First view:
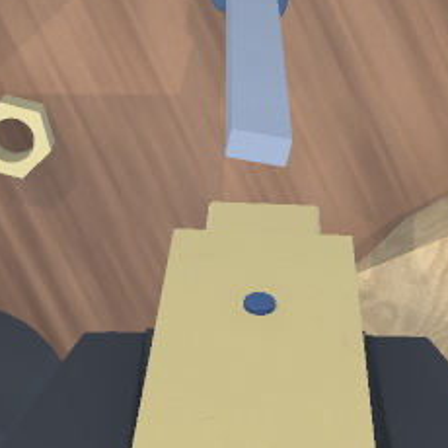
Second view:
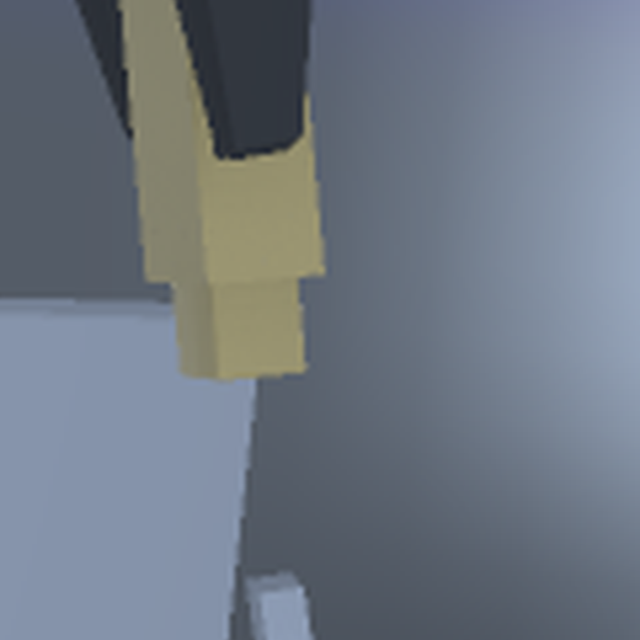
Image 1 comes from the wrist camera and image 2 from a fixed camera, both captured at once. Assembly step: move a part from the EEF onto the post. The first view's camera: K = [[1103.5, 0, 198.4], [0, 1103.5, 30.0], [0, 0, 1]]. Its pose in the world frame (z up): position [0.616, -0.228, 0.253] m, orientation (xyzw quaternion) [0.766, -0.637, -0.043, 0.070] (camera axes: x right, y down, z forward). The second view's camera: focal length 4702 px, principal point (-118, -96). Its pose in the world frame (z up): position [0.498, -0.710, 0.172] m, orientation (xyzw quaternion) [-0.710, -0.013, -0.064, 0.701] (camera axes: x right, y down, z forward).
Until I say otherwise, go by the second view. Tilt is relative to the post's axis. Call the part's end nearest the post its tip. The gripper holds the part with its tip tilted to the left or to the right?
The tip is tilted to the left.
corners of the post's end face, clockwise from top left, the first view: (231, 128), (292, 139), (285, 167), (225, 156)

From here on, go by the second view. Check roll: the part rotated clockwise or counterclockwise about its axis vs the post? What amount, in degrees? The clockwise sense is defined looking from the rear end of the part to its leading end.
11° counterclockwise

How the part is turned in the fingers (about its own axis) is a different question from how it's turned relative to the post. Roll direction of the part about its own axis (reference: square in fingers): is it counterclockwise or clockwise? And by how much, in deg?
0°
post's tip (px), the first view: (258, 148)
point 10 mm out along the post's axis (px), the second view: (259, 484)
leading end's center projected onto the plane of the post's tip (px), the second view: (274, 583)

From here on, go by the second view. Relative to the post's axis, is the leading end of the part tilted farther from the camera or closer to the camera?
closer

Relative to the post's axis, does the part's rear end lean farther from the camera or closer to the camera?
farther
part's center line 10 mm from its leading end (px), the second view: (233, 274)
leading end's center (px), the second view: (242, 374)
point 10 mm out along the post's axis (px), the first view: (260, 186)
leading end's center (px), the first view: (263, 236)
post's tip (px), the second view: (274, 583)
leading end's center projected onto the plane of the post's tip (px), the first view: (258, 148)

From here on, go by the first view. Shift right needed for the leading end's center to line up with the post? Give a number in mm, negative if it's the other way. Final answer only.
0.0
